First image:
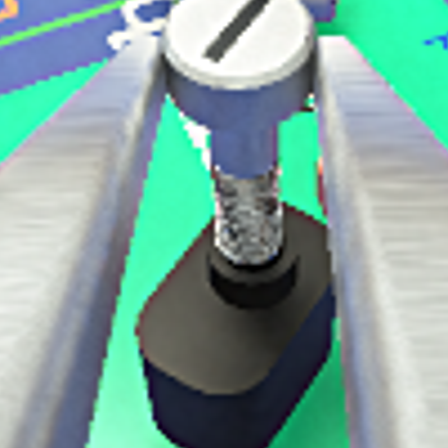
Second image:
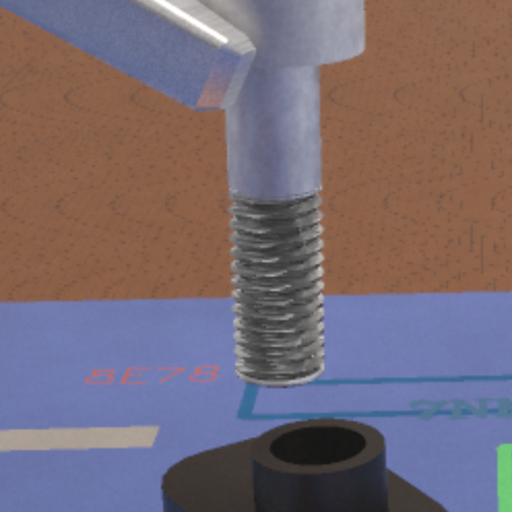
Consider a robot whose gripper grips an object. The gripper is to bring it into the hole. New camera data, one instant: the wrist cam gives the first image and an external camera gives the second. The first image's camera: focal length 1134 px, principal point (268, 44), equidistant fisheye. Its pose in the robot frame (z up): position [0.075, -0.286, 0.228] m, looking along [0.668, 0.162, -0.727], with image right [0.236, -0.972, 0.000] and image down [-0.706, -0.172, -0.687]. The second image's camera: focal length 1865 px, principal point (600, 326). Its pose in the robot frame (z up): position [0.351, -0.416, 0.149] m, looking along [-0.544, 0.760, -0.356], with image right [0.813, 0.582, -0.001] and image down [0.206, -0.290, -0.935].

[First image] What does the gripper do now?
Move the object 5.3 mm to the far side. Then guide it straight in.
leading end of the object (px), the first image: (249, 239)
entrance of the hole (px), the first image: (252, 244)
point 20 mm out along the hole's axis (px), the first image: (250, 182)
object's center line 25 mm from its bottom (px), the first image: (244, 152)
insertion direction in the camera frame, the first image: [0.00, 0.69, 0.73]
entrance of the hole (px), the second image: (318, 445)
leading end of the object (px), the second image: (280, 372)
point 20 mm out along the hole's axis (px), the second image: (309, 302)
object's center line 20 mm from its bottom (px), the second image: (276, 226)
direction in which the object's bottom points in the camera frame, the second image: [-0.03, 0.94, 0.35]
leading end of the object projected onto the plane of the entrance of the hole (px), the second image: (284, 438)
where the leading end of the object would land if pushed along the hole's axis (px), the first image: (250, 267)
